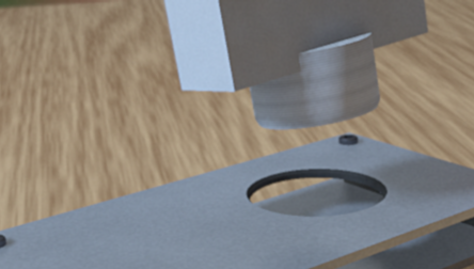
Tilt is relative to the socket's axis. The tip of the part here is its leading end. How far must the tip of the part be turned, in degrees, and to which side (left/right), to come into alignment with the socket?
8 degrees, left
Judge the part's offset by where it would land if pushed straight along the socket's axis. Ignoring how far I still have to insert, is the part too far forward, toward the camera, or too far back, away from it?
It's too far forward.
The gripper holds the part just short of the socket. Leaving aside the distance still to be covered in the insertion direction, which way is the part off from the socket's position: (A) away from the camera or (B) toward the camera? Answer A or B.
B
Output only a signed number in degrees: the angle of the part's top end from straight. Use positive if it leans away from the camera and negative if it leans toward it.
5
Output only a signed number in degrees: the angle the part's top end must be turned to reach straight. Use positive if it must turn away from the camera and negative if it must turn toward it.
-5
